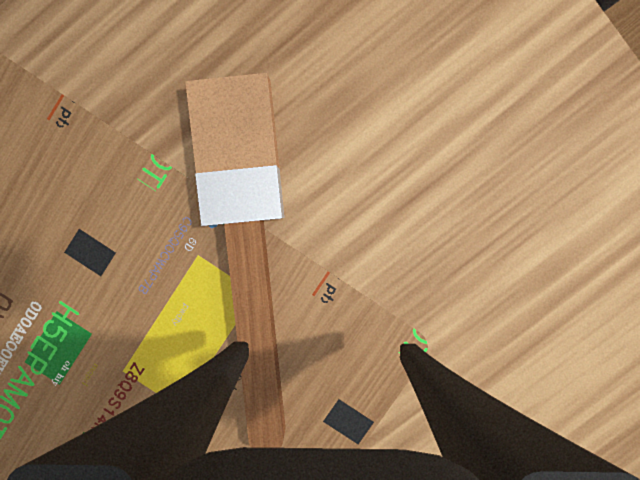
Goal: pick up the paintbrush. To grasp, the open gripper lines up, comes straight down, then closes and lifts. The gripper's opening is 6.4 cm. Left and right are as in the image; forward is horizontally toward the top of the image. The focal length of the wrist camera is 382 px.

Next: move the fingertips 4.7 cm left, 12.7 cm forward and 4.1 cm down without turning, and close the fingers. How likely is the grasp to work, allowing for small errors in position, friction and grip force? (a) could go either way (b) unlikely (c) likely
a

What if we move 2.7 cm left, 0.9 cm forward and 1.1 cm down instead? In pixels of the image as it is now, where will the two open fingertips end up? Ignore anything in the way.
(193, 321) and (334, 322)

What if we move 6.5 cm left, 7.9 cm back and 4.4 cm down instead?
(149, 461) and (264, 462)
